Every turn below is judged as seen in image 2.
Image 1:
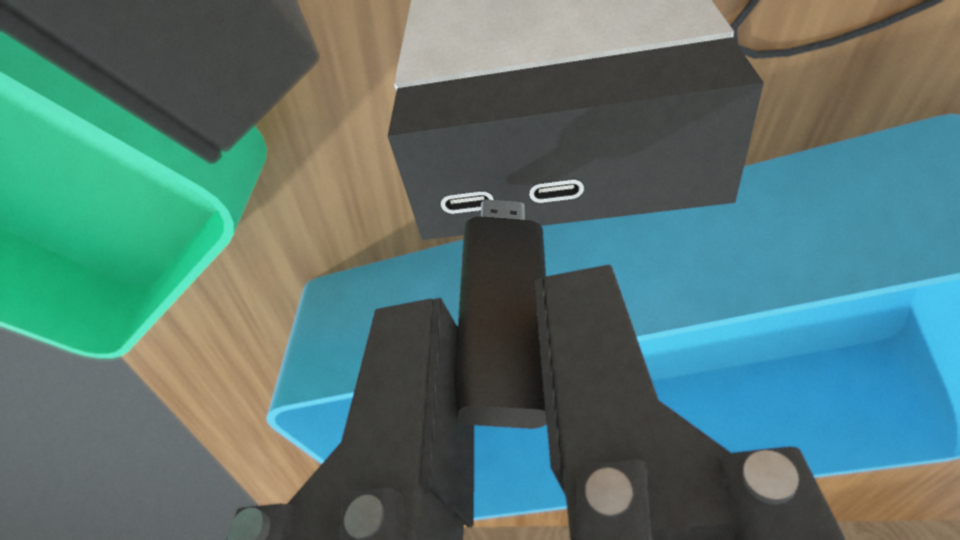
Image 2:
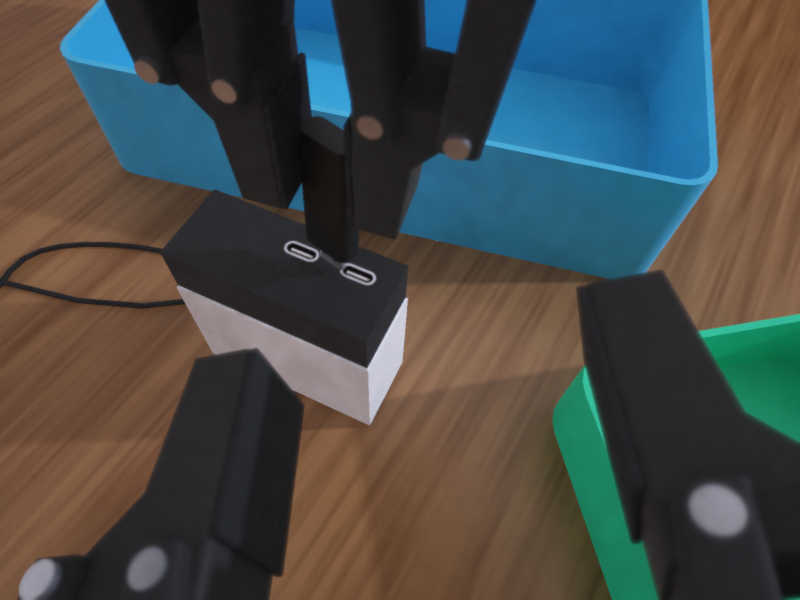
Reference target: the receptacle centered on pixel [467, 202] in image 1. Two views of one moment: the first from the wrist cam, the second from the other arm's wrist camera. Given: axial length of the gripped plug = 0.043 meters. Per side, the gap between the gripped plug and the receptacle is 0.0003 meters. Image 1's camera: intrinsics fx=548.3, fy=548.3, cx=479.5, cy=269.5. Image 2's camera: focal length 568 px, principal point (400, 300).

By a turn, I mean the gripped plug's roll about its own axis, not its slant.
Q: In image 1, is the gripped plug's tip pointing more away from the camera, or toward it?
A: Away
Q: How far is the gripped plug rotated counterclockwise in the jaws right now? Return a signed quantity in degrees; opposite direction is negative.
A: -22
